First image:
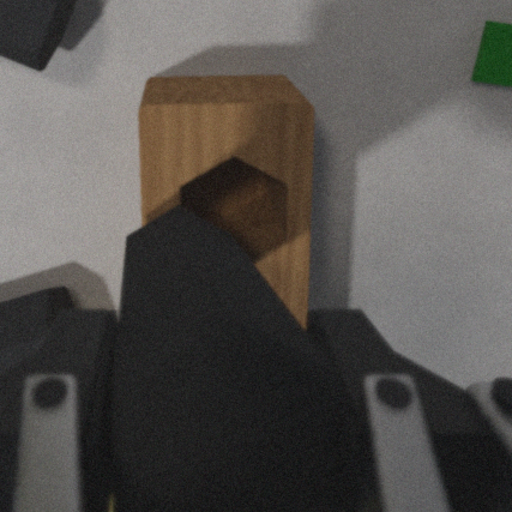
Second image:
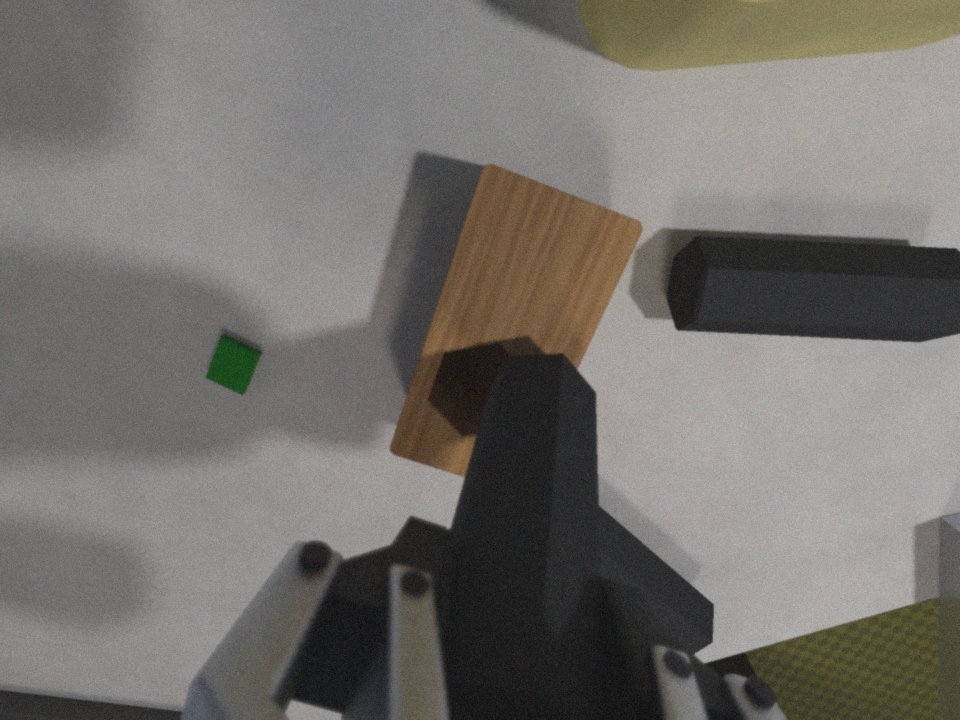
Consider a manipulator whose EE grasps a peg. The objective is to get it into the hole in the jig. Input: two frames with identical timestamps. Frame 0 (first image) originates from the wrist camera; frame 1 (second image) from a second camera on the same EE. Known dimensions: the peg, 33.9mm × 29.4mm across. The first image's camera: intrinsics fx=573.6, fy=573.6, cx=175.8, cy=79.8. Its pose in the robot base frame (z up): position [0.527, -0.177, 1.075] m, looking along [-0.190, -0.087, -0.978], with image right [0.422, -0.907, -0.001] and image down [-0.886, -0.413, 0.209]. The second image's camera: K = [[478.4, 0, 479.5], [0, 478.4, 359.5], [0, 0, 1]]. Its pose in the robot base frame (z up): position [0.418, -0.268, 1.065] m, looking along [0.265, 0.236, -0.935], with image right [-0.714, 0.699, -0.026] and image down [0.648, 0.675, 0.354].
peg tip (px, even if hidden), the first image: (178, 264)
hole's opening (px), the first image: (234, 215)
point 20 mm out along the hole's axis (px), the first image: (241, 249)
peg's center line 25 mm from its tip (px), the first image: (185, 291)
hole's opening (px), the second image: (480, 391)
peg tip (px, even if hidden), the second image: (540, 391)
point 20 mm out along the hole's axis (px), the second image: (478, 419)
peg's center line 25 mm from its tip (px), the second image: (533, 447)
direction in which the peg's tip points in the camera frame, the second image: [0.18, -0.55, 0.81]
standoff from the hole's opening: 8.9 mm
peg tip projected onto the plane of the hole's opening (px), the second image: (537, 380)
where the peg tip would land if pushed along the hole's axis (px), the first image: (178, 248)

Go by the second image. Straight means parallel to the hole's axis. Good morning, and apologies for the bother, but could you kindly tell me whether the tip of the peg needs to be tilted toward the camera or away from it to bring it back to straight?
Away

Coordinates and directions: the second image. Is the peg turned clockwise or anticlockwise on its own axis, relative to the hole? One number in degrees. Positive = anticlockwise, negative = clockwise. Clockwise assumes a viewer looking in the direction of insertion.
-1

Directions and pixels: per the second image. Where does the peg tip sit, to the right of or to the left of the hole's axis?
right

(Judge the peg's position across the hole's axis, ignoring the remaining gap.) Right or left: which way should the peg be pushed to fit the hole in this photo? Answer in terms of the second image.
It should be pushed to the left.

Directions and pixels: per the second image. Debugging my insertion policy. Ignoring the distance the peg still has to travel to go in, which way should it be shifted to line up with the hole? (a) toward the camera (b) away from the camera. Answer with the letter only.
b

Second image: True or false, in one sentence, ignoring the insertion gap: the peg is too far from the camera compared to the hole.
False, it is not too far from the camera.

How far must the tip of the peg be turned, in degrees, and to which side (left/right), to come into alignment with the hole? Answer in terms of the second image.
10 degrees, left

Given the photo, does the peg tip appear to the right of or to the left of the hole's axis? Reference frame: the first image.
left

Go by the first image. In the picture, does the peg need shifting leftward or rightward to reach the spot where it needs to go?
It needs shifting rightward.
